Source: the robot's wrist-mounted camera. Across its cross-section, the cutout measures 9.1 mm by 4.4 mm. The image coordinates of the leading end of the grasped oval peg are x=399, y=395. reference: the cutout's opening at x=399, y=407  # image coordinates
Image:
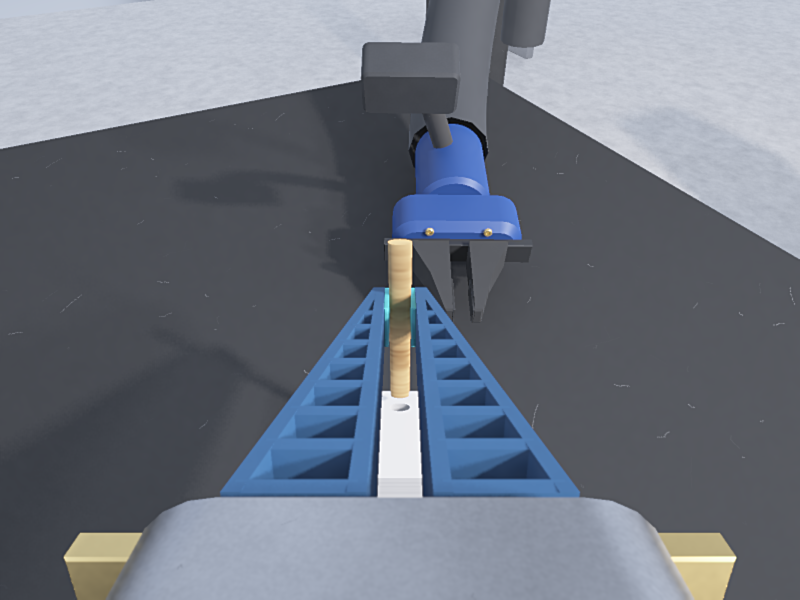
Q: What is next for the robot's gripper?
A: It's lined up and straight, so slide it straight in.
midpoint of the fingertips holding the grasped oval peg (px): x=400, y=305
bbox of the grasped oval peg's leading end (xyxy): [390, 392, 408, 398]
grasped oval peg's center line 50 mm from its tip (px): x=399, y=310
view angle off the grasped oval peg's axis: 38.2 deg
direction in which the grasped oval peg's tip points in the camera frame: [0.00, 0.74, 0.67]
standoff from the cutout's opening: 9 mm
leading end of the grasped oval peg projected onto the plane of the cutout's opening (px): x=399, y=407
